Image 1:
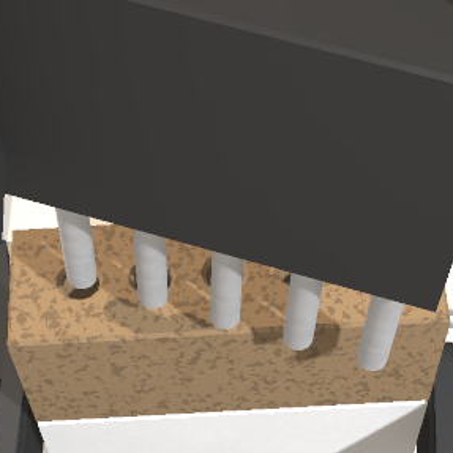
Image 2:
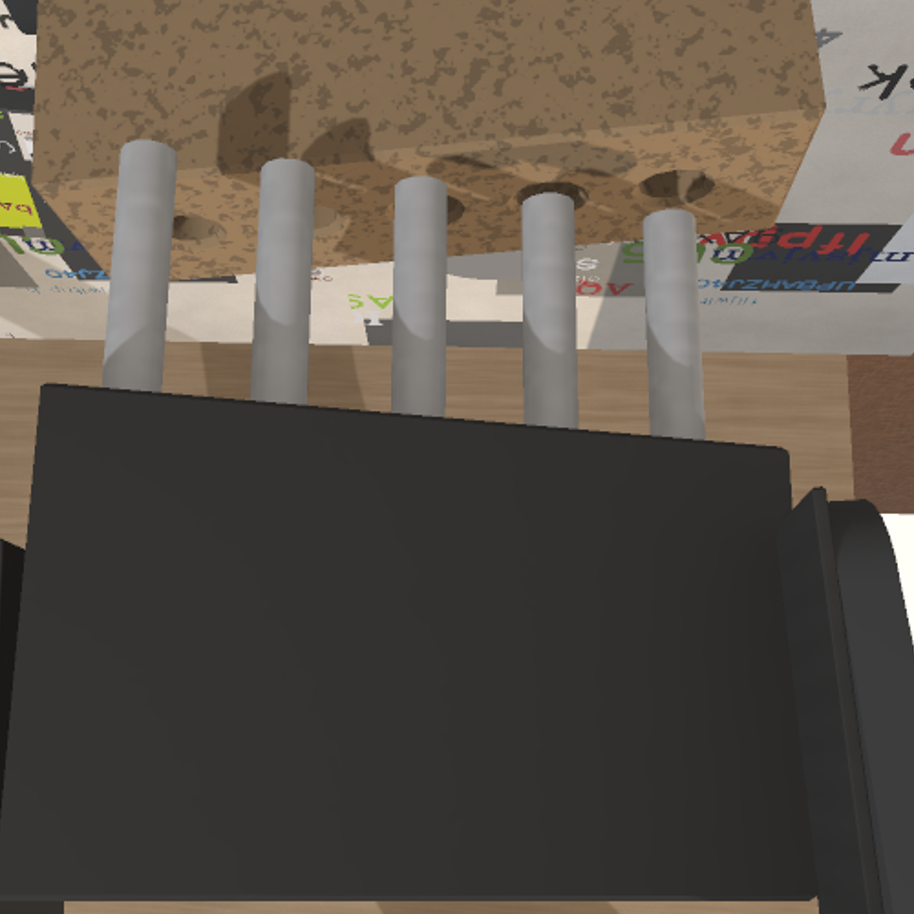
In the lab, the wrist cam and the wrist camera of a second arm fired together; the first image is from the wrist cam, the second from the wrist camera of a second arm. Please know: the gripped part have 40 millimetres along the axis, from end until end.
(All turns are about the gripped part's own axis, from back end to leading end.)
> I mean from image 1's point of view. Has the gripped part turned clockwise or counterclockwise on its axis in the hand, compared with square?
clockwise

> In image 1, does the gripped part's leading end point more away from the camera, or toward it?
away

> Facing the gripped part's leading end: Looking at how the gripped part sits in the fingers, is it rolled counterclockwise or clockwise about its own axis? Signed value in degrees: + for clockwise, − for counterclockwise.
-20

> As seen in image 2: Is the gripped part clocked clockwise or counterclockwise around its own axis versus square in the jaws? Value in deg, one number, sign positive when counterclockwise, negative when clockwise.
-20
